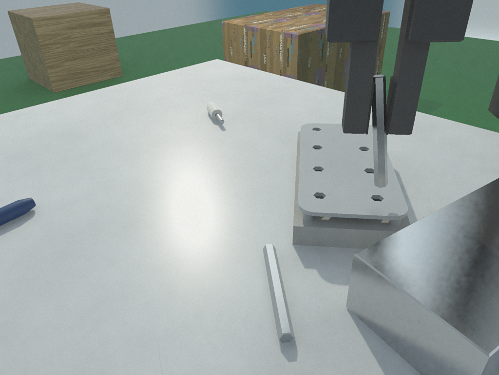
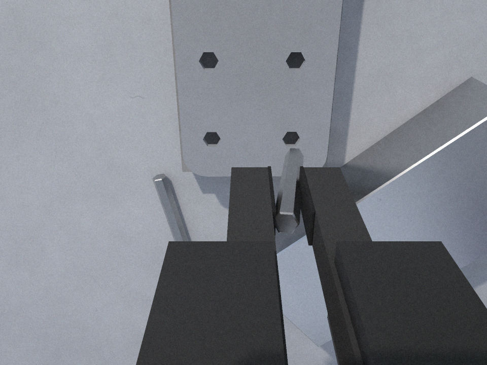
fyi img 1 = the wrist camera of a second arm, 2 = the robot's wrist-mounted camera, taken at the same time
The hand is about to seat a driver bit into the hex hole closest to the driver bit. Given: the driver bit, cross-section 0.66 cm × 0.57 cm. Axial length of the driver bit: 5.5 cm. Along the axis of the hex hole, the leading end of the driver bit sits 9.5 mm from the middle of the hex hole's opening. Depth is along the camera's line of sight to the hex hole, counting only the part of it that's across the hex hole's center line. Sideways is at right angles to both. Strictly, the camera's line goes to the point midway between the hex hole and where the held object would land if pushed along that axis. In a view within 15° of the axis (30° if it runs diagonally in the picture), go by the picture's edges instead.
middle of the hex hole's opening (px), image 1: x=377, y=198
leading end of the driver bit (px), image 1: x=381, y=185
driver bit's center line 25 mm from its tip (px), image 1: x=379, y=138
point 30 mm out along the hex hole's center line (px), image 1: x=386, y=147
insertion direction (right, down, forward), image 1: [0.03, 0.85, 0.53]
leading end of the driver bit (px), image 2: x=294, y=155
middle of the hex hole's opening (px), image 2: x=291, y=139
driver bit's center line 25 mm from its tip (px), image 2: x=291, y=179
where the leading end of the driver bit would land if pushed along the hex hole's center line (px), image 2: x=291, y=145
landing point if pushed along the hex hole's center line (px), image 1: x=378, y=200
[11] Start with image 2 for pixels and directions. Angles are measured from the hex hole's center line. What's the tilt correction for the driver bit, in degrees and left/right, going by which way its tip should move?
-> 6.2° left
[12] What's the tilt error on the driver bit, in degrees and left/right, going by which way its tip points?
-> 6.2° right
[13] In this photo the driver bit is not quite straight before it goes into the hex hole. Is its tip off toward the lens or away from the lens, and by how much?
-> Away from the lens, 9.1°
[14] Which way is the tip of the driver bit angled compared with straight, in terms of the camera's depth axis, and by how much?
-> Away from the camera, 9.1°
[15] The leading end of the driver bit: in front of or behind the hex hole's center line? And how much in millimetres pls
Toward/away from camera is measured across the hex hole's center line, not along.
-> 2 mm behind
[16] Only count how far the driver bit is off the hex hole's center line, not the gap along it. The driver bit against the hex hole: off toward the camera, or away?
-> away
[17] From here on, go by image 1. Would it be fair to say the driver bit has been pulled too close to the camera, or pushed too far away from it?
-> pulled
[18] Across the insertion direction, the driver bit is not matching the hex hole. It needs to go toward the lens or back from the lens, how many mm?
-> Back from the lens, 2 mm.
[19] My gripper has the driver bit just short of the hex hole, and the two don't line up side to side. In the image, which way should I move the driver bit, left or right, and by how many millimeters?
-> Left, 1 mm
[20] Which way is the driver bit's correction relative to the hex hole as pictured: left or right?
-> Left
